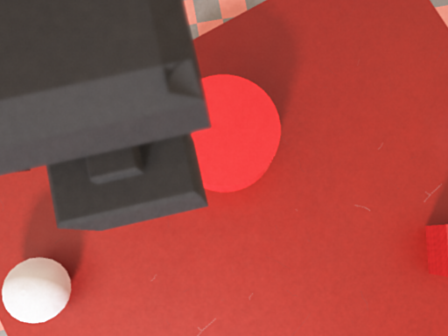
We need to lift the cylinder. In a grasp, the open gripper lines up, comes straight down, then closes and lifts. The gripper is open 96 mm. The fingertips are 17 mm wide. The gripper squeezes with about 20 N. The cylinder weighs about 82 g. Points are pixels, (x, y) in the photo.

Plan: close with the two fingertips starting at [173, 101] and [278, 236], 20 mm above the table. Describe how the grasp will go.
It's held firmly, and lifts cleanly.
